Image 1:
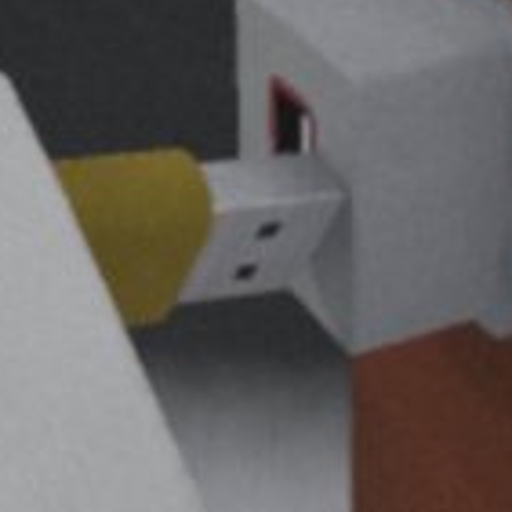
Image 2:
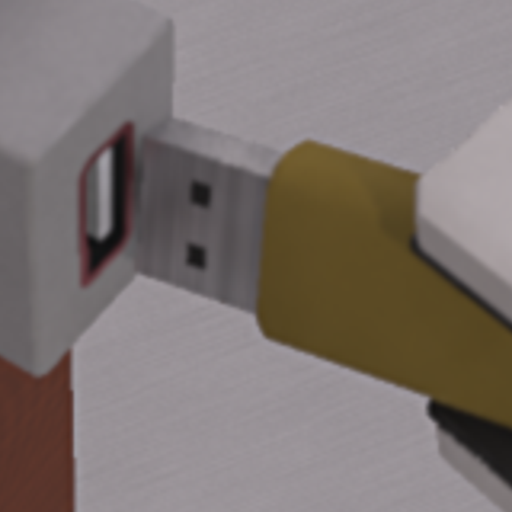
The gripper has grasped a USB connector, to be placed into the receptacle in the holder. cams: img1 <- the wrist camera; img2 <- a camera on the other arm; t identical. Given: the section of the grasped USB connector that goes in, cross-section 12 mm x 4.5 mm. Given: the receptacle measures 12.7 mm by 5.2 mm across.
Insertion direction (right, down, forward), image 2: [-0.81, -0.49, 0.32]
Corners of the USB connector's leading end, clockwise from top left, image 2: (141, 133), (174, 115), (165, 254), (134, 273)
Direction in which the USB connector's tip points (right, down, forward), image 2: [-0.82, -0.34, 0.46]
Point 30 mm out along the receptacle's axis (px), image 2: (437, 387)
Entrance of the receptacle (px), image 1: (292, 165)

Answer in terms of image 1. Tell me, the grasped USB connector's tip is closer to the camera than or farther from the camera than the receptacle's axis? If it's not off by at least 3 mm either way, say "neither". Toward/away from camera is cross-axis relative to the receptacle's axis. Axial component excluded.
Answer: neither

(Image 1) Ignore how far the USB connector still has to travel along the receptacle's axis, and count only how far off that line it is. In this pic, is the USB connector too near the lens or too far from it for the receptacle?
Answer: Too near

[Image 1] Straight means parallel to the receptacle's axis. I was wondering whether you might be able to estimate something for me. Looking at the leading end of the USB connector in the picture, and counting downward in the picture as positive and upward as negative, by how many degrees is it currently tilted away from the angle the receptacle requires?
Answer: +7.5°

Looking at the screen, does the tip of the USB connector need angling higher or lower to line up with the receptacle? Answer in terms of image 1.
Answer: Higher
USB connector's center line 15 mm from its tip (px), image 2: (317, 250)
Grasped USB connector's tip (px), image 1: (306, 220)
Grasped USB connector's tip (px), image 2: (153, 195)

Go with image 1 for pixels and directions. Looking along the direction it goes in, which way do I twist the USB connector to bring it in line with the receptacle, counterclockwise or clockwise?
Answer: Twist it 20.8° counterclockwise.

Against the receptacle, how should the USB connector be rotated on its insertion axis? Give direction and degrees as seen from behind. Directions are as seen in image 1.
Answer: Anticlockwise 20.8°

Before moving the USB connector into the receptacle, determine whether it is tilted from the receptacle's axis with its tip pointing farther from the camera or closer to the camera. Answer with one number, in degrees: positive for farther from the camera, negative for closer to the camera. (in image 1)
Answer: 8.9
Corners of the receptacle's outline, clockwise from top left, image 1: (275, 84), (308, 114), (309, 247), (277, 214)
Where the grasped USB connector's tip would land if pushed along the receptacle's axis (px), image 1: (322, 216)
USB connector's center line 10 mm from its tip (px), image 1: (195, 233)
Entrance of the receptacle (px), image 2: (106, 205)

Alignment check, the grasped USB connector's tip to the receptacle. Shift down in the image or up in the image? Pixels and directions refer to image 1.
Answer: Up
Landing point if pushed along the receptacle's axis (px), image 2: (139, 187)

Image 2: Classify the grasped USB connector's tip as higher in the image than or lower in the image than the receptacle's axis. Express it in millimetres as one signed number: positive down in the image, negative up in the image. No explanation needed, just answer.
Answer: -2
